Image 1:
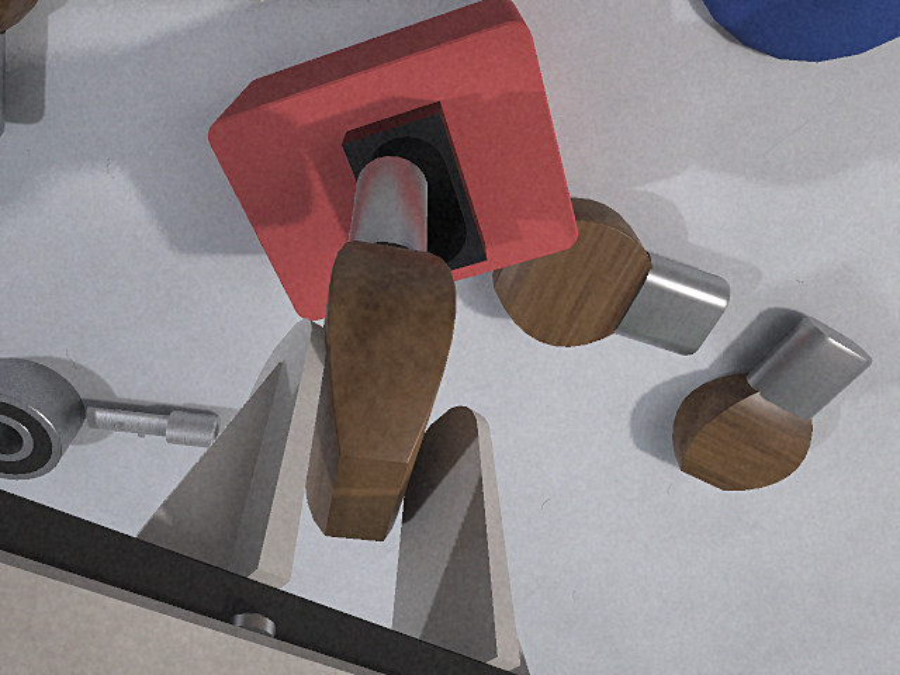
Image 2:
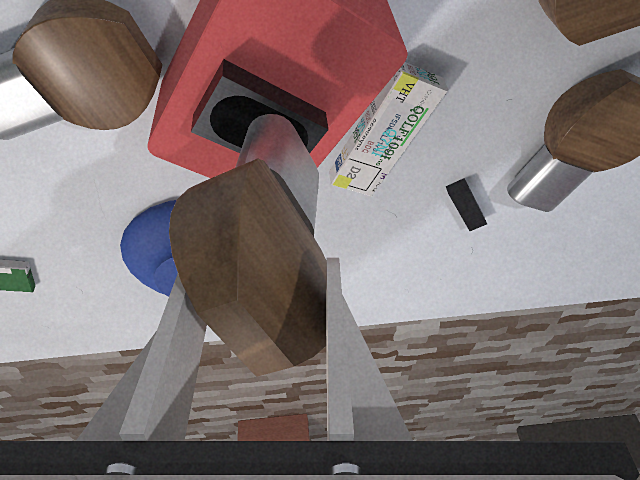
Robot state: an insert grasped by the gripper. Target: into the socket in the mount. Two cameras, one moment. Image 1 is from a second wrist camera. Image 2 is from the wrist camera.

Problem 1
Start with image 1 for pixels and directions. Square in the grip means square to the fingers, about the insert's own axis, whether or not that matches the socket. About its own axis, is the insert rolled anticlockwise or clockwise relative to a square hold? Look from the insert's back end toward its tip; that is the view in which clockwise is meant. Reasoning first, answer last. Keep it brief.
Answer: Across its tip, its midline runs from (354, 207) to (418, 218)
Square in the fingers, that would run from (360, 196) to (412, 229)
So it's rolled about 26° anticlockwise
So: anticlockwise
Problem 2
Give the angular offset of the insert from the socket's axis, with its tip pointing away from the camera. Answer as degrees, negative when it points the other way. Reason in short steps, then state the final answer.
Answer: If it were straight, the insert would be seen about 24° from end-on
It's seen about 35° from end-on
Its back end leans 35 - 24 = 11° further from the camera, so its tip points nearer to the camera
So: -11
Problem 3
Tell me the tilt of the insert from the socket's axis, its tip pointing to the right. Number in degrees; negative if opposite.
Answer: -2
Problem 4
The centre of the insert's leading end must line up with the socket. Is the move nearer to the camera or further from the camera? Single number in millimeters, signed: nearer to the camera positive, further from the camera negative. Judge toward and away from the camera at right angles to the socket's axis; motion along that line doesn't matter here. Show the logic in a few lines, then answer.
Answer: Image 1: tip at (387, 213), socket at (418, 205)
Image 2: tip at (284, 154), socket at (260, 130)
Let g be the gap along the axis, d the offset away from image 1's camera, and s the offset to the right in image 1
s ≈ -7.1 mm
In image 1 it looks 2.2 mm out along the axis: 0.39 g + 0.92 d + 0.05 s = 2.2
In image 2 it looks 7.4 mm out along the axis: 0.6 g - 0.65 d + 0.46 s = 7.4
Solving: g = 14.2 mm, d = -3.3 mm
So: -3.3
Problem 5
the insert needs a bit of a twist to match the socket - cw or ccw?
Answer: ccw
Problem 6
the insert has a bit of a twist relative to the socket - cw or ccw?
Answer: cw
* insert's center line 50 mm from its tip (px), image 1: (373, 376)
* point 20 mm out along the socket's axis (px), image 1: (415, 240)
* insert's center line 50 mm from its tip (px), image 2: (264, 258)
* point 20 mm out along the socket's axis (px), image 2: (260, 169)
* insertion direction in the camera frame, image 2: [-0.08, -0.75, 0.65]
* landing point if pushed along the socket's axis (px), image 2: (283, 127)
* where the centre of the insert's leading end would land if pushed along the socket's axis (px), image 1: (390, 189)
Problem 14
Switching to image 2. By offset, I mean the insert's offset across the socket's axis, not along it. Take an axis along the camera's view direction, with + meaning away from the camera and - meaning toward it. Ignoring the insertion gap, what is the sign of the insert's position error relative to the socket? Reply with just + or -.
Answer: -
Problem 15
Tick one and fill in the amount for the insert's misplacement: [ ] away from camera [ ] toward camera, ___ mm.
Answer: Toward camera, 1.2 mm
